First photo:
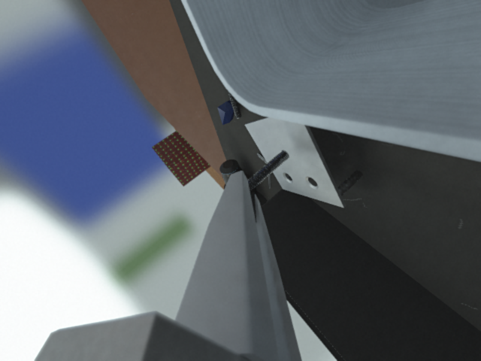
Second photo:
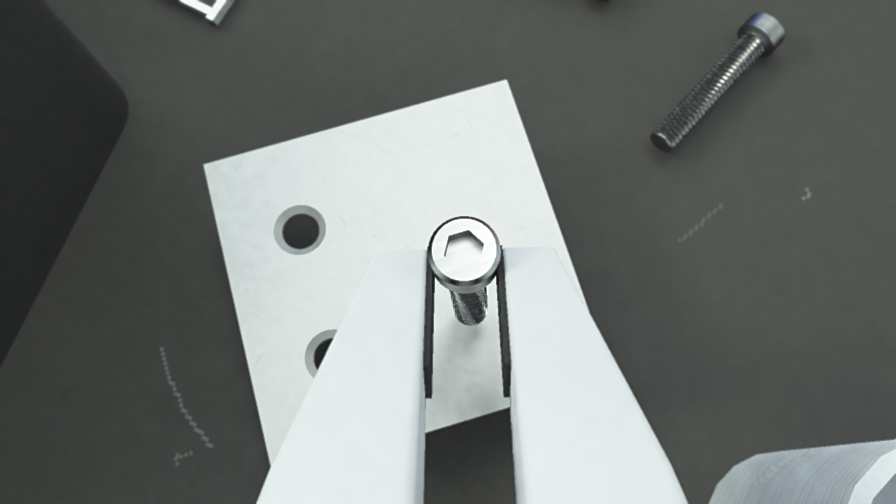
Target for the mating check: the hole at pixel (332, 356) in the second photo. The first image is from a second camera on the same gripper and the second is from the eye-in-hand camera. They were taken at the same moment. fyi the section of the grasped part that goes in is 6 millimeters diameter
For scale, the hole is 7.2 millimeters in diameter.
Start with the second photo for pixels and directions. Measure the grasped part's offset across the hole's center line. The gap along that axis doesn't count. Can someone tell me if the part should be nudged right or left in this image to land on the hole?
It should be nudged left.

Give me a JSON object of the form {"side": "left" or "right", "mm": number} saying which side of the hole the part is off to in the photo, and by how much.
{"side": "right", "mm": 25}

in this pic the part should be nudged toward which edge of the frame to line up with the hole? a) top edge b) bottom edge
b

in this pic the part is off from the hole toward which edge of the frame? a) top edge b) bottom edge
a

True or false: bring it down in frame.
True
